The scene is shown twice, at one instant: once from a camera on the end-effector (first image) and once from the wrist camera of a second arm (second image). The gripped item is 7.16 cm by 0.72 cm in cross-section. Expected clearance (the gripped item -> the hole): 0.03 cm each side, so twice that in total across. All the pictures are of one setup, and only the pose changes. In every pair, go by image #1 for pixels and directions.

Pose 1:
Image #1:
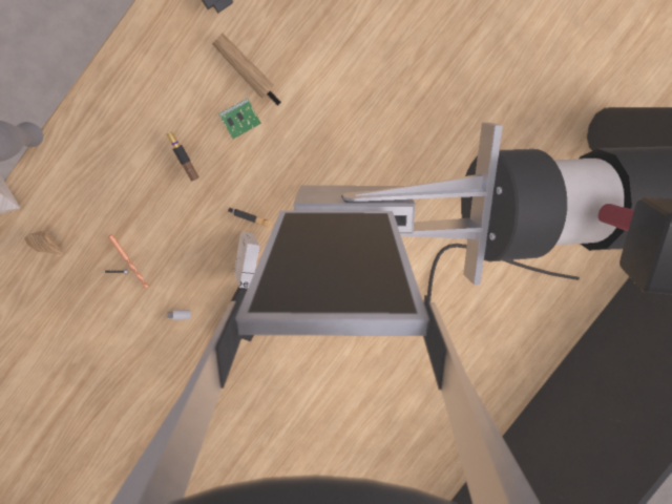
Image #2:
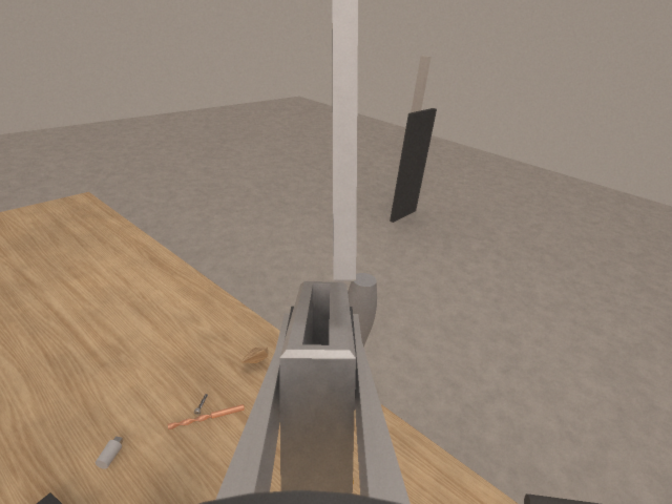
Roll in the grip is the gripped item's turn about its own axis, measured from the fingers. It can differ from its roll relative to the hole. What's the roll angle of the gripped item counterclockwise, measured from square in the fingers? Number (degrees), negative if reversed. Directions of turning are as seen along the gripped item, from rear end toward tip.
0
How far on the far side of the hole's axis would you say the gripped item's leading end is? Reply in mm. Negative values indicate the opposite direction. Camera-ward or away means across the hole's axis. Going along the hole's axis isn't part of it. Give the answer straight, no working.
-9
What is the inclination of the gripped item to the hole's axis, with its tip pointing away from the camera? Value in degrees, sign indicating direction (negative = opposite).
-1
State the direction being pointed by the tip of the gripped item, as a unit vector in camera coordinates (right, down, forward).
[0.01, -0.40, 0.92]
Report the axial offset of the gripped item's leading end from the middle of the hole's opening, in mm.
16 mm

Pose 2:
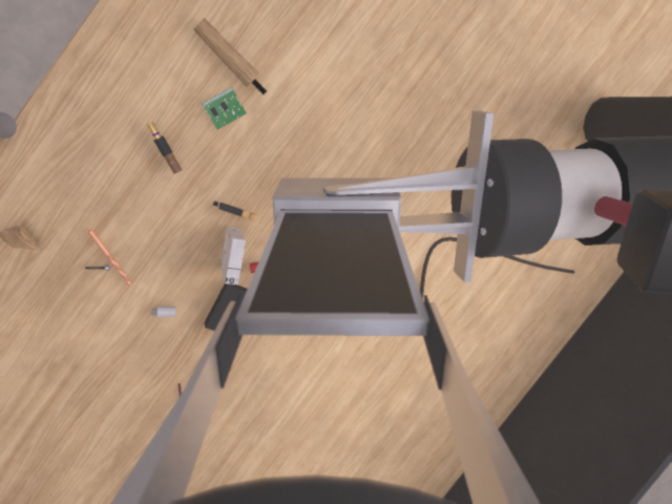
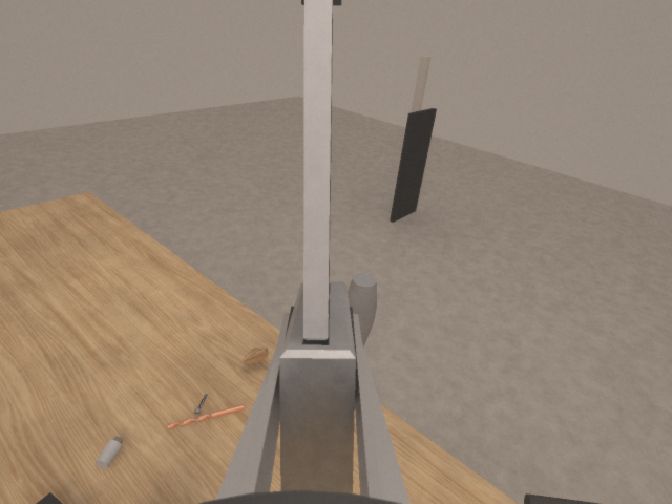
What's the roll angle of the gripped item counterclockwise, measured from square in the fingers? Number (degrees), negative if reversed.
0
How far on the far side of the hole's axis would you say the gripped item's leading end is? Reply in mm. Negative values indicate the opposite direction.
0
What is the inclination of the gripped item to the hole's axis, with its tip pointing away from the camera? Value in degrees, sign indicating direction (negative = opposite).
0
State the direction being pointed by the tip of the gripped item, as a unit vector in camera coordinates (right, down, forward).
[0.01, -0.40, 0.92]
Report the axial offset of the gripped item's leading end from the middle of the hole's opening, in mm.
1 mm
